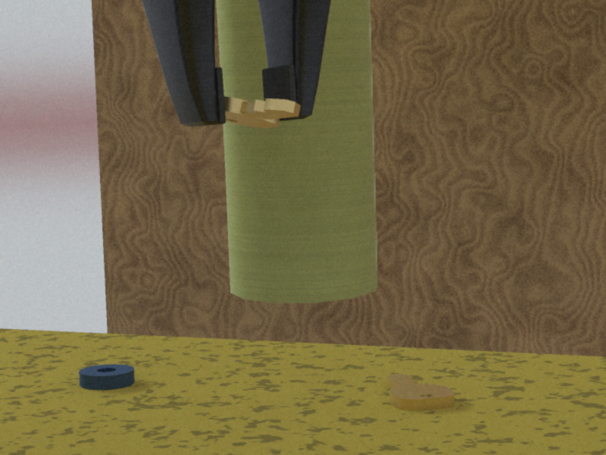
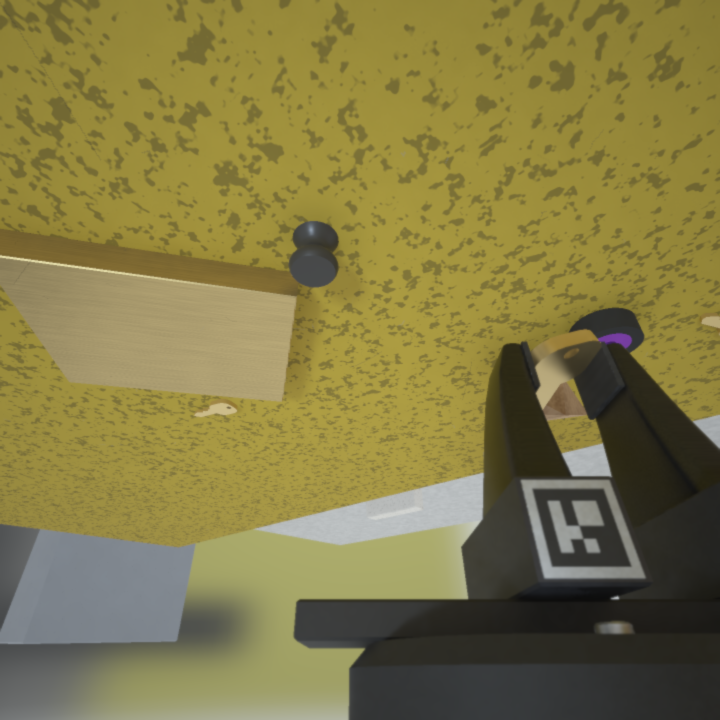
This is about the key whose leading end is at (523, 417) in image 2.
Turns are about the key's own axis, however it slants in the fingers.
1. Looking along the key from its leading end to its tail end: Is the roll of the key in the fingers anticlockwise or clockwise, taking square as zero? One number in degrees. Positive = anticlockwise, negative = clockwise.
-16

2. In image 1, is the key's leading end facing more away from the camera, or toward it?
Toward

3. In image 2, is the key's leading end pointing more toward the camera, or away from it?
Away

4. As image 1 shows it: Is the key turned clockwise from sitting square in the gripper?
Yes

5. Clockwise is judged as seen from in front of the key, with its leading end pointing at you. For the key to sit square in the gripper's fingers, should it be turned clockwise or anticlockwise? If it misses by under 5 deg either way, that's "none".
Anticlockwise

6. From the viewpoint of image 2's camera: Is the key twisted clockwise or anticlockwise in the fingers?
Anticlockwise
